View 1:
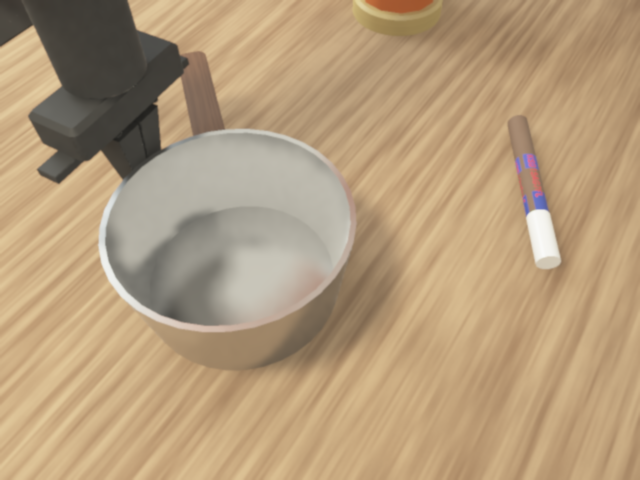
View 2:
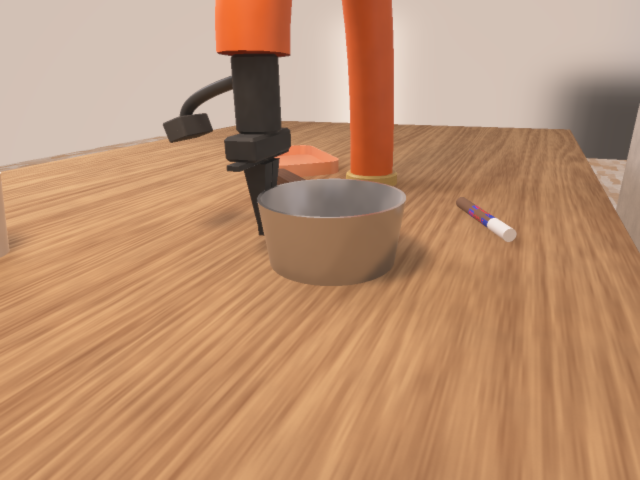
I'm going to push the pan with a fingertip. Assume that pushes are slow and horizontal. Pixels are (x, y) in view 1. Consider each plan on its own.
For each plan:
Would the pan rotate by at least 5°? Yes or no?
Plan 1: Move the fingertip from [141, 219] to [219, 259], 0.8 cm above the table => No
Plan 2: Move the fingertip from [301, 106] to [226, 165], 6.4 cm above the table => Yes
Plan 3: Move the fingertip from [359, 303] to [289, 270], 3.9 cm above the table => No
